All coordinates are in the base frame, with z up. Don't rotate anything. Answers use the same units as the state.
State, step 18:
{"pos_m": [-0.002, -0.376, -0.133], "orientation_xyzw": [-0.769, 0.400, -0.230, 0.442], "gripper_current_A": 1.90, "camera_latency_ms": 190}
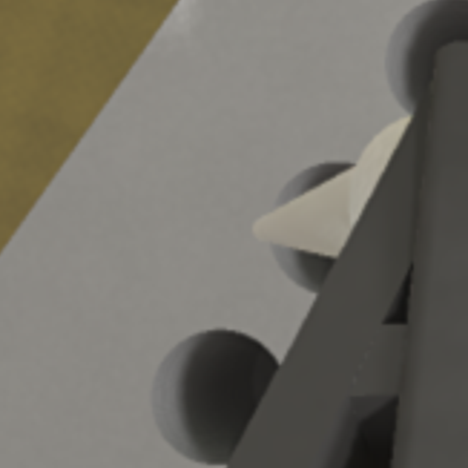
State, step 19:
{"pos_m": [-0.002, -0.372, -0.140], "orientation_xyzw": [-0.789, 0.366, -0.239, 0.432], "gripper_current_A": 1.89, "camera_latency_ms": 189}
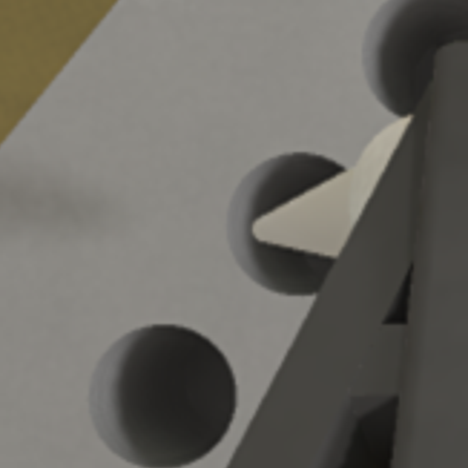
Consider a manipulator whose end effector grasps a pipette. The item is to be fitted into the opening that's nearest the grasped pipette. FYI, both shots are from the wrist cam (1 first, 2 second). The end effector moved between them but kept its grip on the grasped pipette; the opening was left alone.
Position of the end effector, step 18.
[-0.002, -0.376, -0.133]
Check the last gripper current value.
1.89 A
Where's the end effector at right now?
[-0.002, -0.372, -0.140]
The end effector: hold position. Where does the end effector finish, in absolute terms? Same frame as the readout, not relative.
[-0.002, -0.372, -0.140]
